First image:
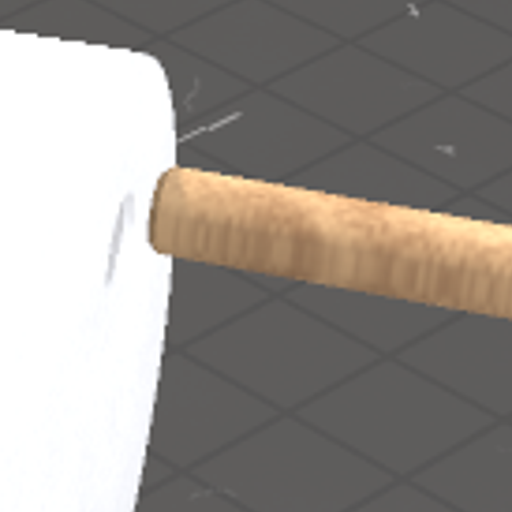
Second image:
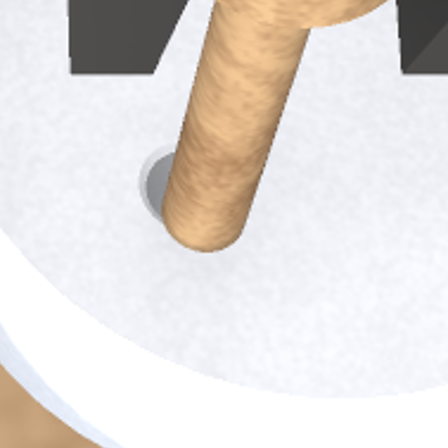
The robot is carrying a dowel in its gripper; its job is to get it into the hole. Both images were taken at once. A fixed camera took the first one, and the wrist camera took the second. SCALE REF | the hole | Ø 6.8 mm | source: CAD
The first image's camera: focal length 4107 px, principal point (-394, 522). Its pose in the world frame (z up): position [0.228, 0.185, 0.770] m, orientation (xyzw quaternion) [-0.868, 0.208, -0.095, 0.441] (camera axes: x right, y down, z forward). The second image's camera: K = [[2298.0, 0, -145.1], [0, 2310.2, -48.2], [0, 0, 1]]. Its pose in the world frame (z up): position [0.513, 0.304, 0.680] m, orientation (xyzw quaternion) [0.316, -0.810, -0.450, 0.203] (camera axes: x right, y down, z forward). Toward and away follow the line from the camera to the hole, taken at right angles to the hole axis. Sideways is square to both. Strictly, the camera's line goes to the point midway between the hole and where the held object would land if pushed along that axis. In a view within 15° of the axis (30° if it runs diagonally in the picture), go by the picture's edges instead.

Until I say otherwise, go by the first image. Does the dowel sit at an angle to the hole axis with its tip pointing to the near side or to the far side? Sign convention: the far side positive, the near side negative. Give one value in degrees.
-1.0
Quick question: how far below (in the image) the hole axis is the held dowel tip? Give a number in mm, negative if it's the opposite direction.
-3.1
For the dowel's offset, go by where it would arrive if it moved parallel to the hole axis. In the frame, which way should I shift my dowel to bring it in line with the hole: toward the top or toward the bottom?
bottom
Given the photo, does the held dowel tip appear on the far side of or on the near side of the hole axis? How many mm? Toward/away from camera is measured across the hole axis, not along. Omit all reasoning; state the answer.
Near side, 2.3 mm
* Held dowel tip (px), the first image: (155, 208)
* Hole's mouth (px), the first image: (120, 244)
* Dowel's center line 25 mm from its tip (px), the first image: (492, 269)
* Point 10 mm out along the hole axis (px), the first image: (252, 267)
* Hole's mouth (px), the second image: (189, 185)
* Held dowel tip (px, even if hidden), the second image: (202, 217)
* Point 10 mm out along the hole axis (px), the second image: (207, 129)
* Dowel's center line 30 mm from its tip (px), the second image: (259, 23)
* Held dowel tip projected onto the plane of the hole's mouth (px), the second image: (197, 230)
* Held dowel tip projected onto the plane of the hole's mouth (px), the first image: (123, 202)
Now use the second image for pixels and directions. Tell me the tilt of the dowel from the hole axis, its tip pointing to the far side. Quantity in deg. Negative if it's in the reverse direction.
-0.7
